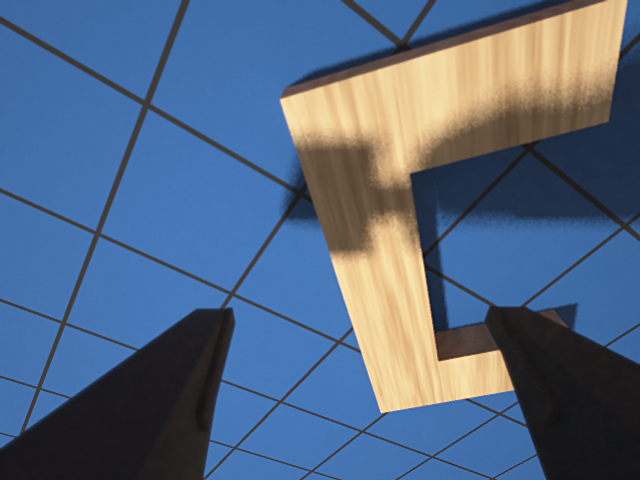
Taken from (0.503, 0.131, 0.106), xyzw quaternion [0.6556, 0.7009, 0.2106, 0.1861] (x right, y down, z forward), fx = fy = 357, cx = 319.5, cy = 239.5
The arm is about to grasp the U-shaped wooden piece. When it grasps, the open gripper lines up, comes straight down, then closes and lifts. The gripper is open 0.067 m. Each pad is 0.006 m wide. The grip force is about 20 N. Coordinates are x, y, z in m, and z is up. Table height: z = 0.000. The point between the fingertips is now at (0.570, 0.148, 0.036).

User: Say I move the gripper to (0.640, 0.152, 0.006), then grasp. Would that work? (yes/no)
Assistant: no

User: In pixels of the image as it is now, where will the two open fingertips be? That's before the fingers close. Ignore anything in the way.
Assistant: (266, 381) and (417, 380)

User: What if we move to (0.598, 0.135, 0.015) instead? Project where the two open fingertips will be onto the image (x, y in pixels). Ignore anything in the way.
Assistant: (214, 327) and (401, 325)

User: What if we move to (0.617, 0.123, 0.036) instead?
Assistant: (167, 413) and (367, 411)

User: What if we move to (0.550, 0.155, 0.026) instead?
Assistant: (266, 233) and (519, 232)
